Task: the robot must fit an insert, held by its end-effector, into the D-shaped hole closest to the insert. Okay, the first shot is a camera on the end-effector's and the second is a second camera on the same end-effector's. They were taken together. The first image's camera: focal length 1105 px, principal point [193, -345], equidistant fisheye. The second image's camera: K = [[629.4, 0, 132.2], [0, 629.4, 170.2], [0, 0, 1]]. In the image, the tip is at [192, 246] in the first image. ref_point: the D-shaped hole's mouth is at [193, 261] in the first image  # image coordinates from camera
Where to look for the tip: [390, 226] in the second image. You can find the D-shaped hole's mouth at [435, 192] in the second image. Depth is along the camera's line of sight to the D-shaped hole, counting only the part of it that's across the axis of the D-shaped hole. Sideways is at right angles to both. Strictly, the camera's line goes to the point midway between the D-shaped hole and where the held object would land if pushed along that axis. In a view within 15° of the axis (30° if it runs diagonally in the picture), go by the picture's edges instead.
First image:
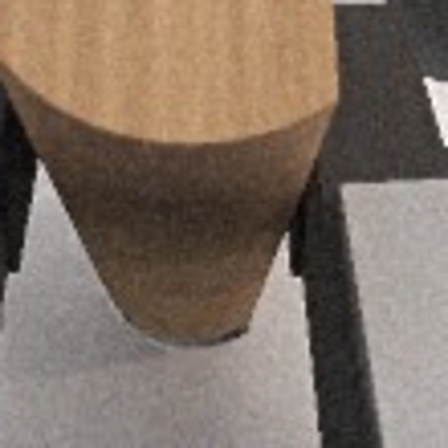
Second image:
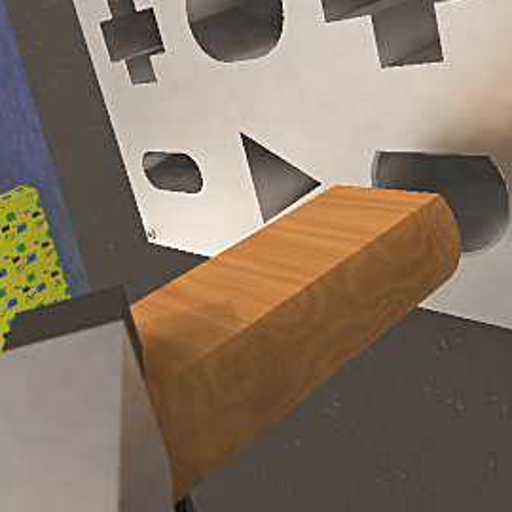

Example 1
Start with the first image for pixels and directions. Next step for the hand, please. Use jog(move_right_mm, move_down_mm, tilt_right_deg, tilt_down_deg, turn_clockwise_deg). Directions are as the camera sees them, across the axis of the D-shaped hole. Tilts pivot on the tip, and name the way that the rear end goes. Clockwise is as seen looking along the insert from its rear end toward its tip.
jog(0.0, -0.5, -1, 1, 0)
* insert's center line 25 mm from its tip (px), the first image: [192, 220]
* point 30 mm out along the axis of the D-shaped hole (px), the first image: [191, 237]
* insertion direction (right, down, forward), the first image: [0.01, 0.64, 0.76]
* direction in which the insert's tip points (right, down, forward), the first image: [0.00, 0.66, 0.75]
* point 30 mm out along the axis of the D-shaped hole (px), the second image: [372, 238]
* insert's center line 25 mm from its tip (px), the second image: [329, 268]
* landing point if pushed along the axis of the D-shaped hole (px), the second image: [436, 192]
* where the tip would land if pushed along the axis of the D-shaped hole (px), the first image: [193, 263]
